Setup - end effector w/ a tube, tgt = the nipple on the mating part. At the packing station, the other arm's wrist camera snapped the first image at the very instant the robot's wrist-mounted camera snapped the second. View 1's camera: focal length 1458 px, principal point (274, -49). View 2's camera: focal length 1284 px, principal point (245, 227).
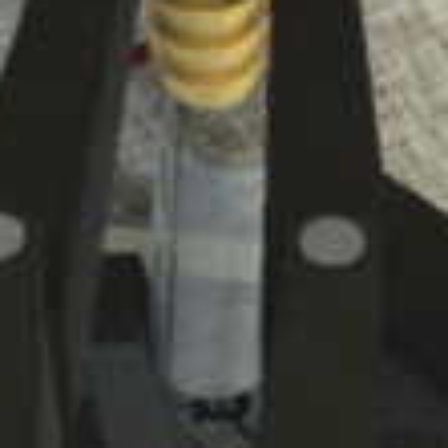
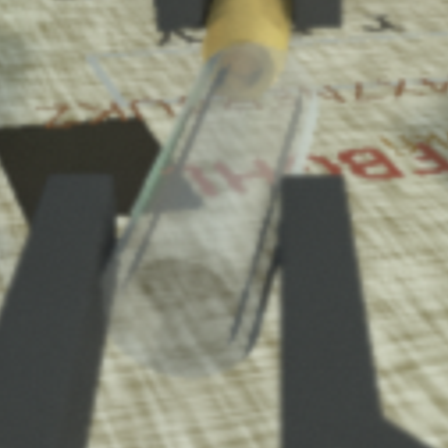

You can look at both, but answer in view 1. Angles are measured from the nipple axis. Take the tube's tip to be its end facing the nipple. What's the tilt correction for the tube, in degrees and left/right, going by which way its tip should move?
5° left

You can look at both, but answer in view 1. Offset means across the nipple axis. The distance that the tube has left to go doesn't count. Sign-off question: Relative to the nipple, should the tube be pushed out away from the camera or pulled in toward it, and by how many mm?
In toward the camera, 1.0 mm

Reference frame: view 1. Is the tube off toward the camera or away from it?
away

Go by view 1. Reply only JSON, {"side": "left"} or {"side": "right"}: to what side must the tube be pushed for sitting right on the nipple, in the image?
{"side": "left"}

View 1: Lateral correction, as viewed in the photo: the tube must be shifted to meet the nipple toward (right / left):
Left

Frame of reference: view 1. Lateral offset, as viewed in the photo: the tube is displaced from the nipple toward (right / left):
Right

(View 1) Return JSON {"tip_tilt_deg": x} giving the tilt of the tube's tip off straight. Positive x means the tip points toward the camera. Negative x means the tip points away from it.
{"tip_tilt_deg": -2}

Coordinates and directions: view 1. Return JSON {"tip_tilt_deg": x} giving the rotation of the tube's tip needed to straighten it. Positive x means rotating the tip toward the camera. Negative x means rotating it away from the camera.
{"tip_tilt_deg": 2}

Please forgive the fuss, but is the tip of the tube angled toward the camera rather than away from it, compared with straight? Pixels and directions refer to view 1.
No
